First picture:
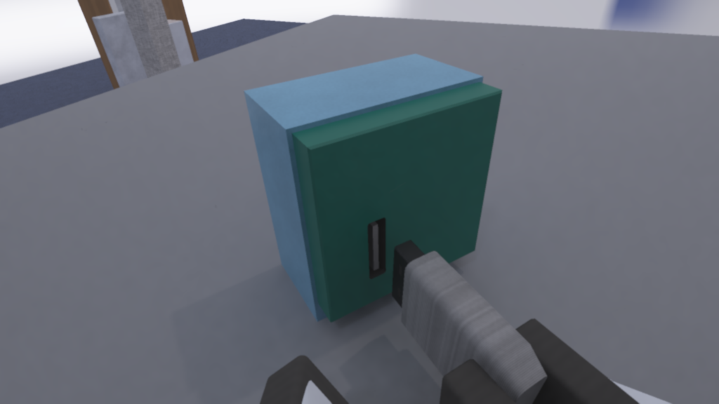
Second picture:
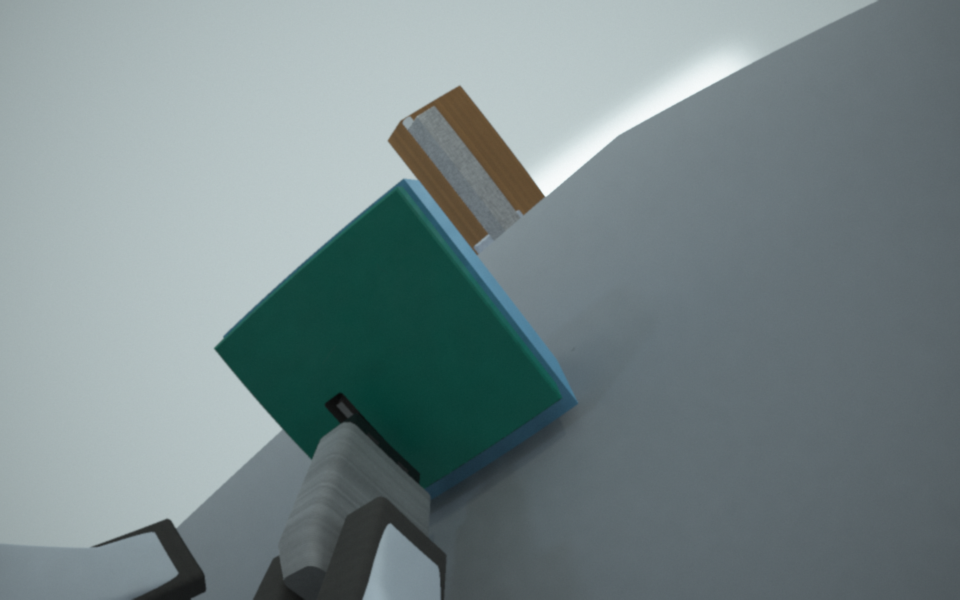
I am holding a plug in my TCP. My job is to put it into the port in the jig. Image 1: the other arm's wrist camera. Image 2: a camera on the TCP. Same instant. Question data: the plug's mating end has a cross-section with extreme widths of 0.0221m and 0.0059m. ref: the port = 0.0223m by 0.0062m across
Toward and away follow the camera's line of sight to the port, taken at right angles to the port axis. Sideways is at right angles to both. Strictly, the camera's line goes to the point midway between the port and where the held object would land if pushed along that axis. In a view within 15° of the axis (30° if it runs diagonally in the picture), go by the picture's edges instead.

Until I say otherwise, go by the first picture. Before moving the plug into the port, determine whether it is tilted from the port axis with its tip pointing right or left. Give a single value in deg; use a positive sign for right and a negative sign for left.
3
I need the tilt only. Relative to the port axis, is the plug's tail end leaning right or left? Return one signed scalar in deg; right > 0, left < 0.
-3
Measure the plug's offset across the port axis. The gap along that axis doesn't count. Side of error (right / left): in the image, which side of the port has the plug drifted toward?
Right
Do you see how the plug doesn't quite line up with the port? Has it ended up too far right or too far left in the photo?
It's ended up too far right.
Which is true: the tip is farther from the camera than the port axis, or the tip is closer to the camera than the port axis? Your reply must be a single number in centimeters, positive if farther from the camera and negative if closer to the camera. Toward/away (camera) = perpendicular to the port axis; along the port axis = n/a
0.56
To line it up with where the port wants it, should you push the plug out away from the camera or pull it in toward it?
Pull in
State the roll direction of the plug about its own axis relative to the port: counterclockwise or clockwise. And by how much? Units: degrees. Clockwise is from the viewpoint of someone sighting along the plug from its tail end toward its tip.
counterclockwise, 1°
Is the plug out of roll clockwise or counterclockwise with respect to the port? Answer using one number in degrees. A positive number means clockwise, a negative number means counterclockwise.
-1
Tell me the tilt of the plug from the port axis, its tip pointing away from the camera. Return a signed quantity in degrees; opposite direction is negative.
-3
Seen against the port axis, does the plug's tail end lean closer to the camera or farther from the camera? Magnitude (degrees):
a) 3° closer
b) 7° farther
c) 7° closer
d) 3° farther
d
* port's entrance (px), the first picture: (377, 249)
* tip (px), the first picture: (400, 268)
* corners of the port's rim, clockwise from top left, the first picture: (367, 224), (385, 216), (386, 272), (369, 280)
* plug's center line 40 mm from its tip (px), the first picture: (501, 384)
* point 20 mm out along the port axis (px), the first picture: (418, 293)
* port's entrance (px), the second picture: (362, 431)
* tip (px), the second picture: (380, 450)
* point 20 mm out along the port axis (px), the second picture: (344, 476)
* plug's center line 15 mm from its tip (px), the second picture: (371, 490)
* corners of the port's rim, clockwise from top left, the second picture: (323, 404), (340, 391), (401, 456), (383, 468)
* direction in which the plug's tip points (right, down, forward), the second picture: [-0.06, -0.28, 0.96]
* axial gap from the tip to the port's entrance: 0.68 cm
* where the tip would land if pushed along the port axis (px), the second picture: (385, 436)
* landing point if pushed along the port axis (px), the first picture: (387, 255)
